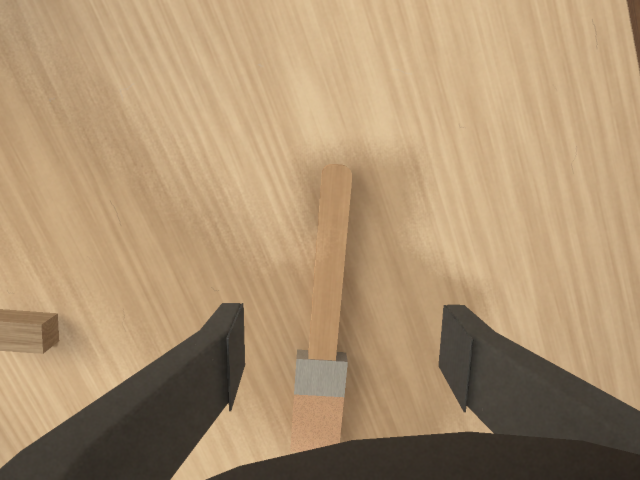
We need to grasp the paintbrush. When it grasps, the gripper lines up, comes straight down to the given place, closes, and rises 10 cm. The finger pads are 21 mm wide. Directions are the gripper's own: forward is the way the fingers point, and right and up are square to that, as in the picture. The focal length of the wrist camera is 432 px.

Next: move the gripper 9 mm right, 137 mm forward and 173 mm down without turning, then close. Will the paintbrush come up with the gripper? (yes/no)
no

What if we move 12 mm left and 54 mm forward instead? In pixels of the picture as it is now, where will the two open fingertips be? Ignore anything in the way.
(236, 280) and (378, 281)

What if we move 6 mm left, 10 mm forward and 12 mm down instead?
(231, 353) and (412, 354)
